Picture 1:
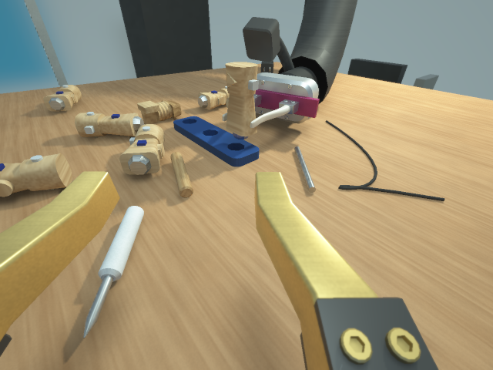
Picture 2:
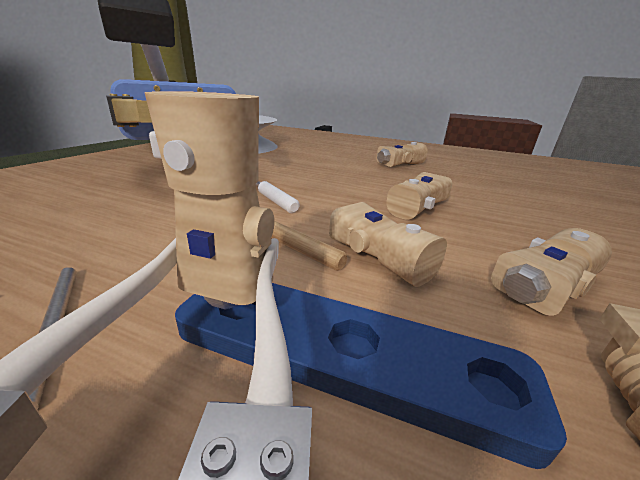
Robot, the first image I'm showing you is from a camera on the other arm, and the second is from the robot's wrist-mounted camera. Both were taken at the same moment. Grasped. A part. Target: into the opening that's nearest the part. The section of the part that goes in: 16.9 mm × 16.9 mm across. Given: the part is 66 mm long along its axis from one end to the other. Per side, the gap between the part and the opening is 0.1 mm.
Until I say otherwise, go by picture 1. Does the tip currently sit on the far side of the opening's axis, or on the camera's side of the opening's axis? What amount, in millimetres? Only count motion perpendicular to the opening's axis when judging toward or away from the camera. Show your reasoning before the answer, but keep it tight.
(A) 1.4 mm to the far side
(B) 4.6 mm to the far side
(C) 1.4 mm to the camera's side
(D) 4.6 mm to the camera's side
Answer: Picture 1: tip at (241, 136), opening at (235, 146)
Picture 2: tip at (229, 296), opening at (241, 303)
Let g be the gap along the axis, d the offset away from picture 1's camera, and s the offset to the right in picture 1
s ≈ 5.4 mm
In picture 1 it looks 9.6 mm out along the axis: 0.9 g + 0.44 d - 0.01 s = 9.6
In picture 2 it looks 2.9 mm out along the axis: 0.77 g - 0.61 d - 0.16 s = 2.9
Solving: g = 8.5 mm, d = 4.6 mm
Final answer: B

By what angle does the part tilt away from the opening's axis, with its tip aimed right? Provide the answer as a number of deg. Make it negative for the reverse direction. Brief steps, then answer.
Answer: Tip at (241, 136)
50 mm back along its center line: (241, 84)
If it were straight, that would be at (241, 84)
The difference has a component of 0.2 px right
At about 1.13 px/mm, that's 0.2 / 1.13 = 0.2 mm
Its back end leans asin(0.2 / 50) = 0° that way
Final answer: 0
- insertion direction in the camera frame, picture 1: [-0.02, 0.82, 0.58]
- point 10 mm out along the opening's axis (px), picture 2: (239, 282)
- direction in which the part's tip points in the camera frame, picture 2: [-0.05, 0.88, 0.47]
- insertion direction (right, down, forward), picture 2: [-0.05, 0.88, 0.47]
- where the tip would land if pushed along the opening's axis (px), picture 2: (231, 314)
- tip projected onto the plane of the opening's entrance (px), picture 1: (241, 144)
